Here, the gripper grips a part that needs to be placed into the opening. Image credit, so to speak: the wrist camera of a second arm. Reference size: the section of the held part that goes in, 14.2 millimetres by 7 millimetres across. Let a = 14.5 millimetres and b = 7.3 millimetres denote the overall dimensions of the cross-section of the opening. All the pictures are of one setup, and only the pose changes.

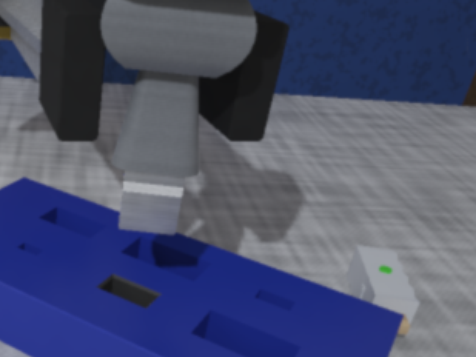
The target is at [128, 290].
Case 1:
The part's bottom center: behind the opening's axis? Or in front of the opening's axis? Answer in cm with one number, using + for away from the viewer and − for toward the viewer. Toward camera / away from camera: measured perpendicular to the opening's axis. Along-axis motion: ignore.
-0.06
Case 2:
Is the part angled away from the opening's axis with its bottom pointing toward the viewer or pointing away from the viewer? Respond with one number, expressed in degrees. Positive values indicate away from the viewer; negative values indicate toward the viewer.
-1
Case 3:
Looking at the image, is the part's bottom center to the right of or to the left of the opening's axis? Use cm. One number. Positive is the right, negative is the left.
0.25
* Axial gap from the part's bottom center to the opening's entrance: 2.09 cm

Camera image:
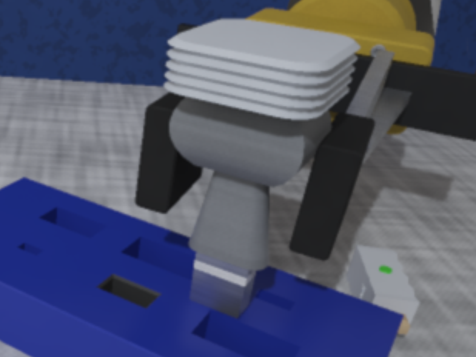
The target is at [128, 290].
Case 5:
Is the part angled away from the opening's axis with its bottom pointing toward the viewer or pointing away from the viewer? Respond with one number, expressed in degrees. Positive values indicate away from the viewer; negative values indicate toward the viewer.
1
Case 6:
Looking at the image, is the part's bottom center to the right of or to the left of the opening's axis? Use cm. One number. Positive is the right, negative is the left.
2.45
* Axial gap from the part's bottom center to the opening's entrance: 0.04 cm

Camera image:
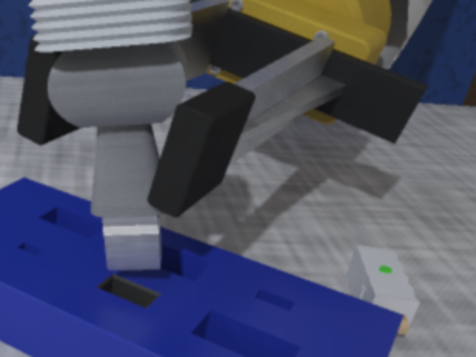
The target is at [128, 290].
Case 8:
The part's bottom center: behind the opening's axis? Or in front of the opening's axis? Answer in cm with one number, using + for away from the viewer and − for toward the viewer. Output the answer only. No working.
0.31
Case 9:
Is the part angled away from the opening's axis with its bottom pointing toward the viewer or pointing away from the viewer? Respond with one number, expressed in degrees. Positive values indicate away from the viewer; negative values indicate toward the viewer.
-5
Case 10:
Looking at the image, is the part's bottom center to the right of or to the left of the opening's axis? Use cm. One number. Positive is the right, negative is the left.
0.08
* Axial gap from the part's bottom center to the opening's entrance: 0.68 cm

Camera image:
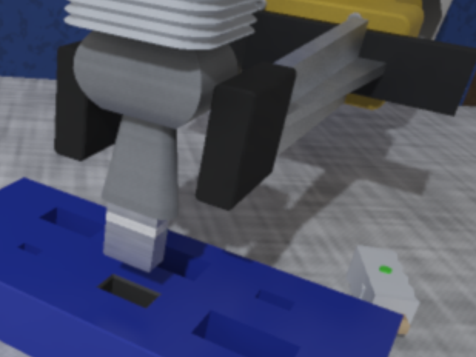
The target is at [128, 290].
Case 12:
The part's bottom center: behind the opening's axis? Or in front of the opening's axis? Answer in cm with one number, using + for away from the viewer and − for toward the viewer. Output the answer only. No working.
0.00
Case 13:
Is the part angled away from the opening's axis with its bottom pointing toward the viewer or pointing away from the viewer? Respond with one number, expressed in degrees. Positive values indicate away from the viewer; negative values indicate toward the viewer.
0
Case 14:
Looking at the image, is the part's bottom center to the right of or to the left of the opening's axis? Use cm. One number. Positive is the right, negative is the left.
0.00
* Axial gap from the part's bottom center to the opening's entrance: 1.05 cm

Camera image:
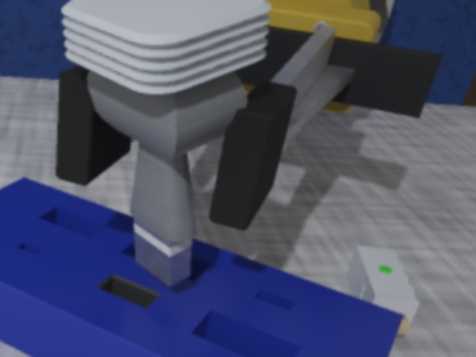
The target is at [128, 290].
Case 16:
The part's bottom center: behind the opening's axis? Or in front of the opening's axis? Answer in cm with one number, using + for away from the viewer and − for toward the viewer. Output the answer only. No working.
0.16
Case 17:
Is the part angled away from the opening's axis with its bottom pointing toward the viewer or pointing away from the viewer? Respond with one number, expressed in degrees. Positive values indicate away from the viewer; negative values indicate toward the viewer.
7
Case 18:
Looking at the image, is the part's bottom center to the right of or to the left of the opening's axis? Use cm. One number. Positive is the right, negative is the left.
0.82
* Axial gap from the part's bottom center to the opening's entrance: 0.72 cm

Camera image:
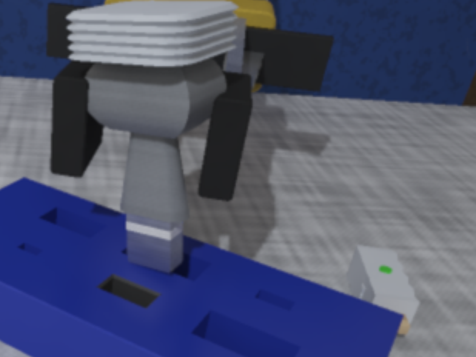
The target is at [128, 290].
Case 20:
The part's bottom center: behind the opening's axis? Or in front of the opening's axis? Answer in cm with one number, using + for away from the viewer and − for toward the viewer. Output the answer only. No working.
1.36
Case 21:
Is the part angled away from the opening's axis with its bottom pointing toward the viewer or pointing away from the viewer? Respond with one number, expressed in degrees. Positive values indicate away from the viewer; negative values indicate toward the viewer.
-4
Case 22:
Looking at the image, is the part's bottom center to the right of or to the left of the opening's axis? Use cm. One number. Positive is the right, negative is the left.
0.62
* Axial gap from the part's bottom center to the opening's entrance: 0.16 cm

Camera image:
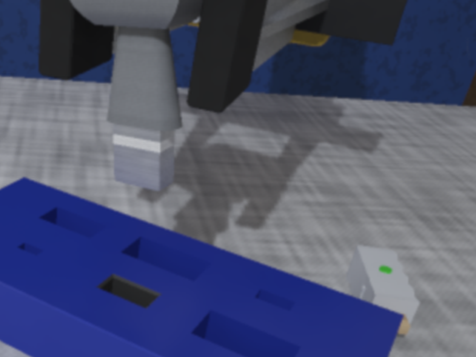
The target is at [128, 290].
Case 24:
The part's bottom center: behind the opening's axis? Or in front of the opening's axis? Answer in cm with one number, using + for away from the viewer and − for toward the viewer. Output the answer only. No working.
1.24
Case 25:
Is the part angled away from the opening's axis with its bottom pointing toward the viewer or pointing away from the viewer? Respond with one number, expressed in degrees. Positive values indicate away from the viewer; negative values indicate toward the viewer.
-3
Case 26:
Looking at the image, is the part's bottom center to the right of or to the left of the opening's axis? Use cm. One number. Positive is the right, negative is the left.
0.04
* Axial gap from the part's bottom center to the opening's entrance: 2.69 cm

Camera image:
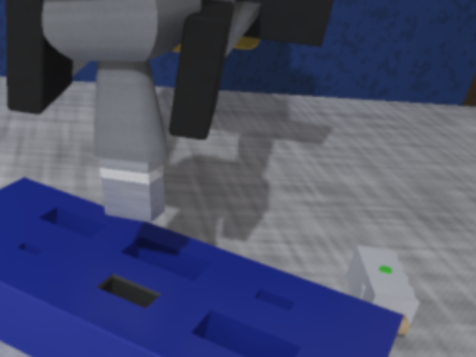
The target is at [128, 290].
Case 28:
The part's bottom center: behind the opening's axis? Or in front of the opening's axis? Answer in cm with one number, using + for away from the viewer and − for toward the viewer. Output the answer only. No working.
0.48
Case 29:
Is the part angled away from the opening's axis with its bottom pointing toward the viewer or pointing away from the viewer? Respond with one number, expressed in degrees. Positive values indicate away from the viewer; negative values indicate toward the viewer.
-4
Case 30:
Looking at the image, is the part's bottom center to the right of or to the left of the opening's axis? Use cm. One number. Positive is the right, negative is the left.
-0.09
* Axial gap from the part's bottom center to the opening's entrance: 2.12 cm
